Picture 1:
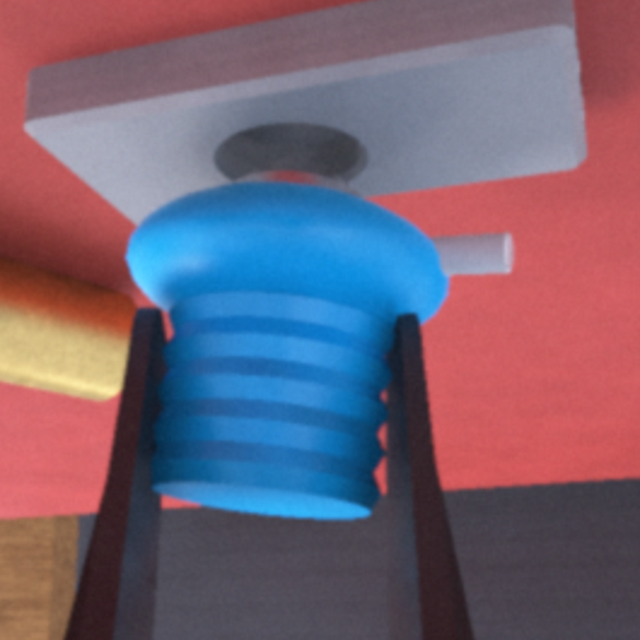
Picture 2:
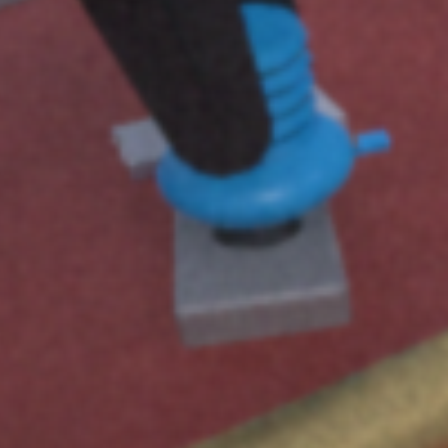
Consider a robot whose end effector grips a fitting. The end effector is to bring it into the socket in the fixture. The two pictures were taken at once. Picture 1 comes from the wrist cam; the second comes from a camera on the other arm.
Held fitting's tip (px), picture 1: (298, 172)
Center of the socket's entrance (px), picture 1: (291, 160)
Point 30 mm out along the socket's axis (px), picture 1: (291, 366)
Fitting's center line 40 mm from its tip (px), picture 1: (267, 450)
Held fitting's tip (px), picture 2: (265, 219)
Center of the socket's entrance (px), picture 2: (258, 225)
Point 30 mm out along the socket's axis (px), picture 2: (239, 104)
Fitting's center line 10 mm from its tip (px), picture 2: (258, 182)
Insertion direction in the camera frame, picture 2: [0.09, 0.95, 0.30]
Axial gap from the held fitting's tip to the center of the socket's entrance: 1.1 mm
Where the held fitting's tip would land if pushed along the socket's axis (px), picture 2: (266, 223)
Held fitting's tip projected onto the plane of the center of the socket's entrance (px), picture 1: (298, 165)

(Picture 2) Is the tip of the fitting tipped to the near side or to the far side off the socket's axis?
Far side

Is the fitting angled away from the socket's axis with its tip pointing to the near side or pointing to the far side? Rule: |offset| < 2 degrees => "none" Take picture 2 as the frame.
Far side

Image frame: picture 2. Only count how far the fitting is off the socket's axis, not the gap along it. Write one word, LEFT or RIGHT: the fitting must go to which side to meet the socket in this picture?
LEFT

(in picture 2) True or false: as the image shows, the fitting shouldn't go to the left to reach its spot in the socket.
False

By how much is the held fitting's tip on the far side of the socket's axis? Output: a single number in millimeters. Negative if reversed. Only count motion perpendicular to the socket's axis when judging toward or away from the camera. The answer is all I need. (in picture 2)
+0.6

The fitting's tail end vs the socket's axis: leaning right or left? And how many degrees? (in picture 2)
Left, 1.2 degrees
